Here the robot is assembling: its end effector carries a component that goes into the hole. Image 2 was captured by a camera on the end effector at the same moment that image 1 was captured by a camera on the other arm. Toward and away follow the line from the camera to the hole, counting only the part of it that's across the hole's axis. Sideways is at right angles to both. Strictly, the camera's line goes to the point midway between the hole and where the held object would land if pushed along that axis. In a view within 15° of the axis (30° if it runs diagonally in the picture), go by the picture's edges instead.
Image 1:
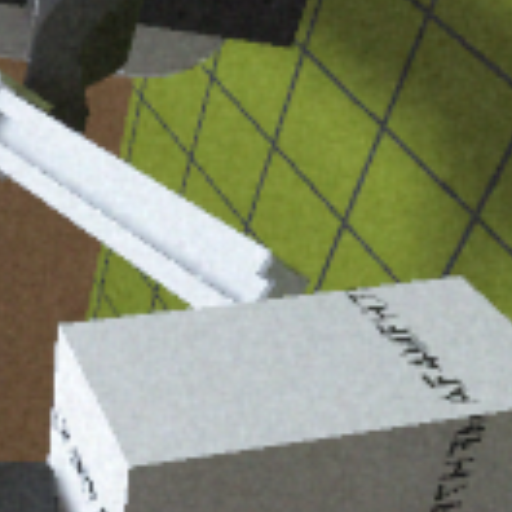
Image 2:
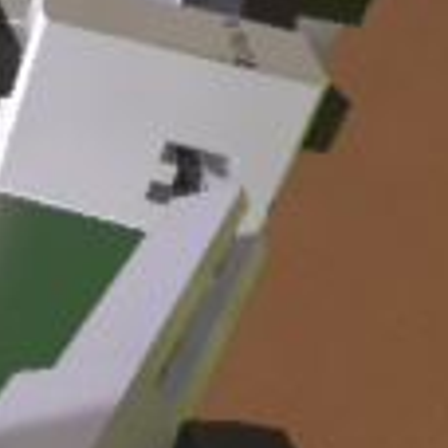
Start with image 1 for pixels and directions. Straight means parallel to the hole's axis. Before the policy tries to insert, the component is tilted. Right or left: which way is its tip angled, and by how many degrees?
Right, 16 degrees
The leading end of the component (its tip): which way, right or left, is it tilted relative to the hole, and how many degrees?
Right, 16°
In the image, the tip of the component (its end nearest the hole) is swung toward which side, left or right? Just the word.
right
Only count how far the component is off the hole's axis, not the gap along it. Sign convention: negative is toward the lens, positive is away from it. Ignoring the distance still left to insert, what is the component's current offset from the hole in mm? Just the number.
2.1
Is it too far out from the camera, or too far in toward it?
Too far out from the camera, 2.1 mm.
